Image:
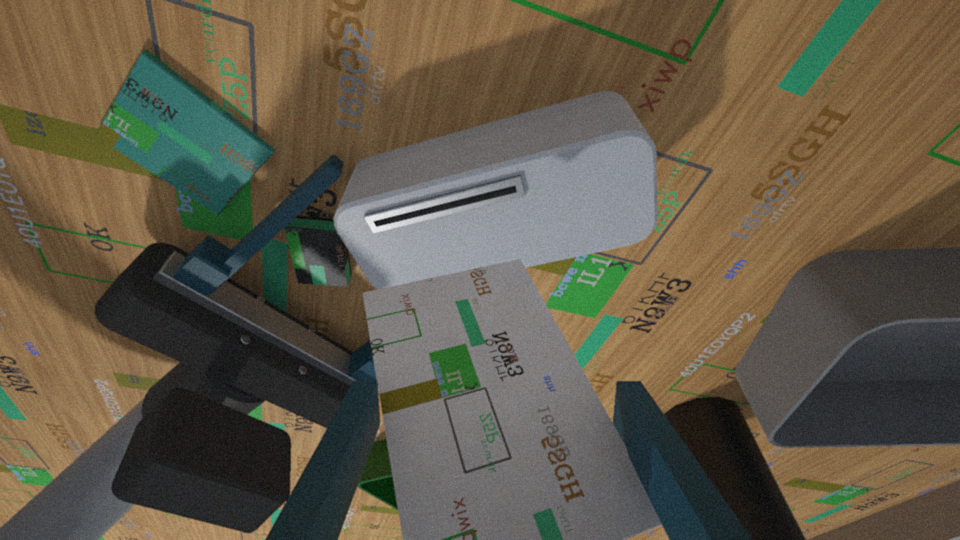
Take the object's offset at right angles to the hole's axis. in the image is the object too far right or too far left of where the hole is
too far right

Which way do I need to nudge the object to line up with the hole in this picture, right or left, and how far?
Left, 2.9 mm

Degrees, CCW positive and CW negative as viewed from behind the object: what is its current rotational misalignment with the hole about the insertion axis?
-16°

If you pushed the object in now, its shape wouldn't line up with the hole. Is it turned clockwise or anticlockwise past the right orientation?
It's turned clockwise past it.

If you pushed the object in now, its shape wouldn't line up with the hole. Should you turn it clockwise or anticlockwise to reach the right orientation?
Turn it anticlockwise.

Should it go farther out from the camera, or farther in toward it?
Farther in toward the camera, 7.0 mm.

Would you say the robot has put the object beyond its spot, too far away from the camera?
Yes

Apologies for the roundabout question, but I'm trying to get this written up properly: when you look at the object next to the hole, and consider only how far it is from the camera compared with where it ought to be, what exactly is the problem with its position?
It's too far from the camera

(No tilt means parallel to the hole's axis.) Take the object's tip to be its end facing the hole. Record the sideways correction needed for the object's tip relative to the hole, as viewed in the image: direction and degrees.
Right, 18°

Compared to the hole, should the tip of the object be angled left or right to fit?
Right.
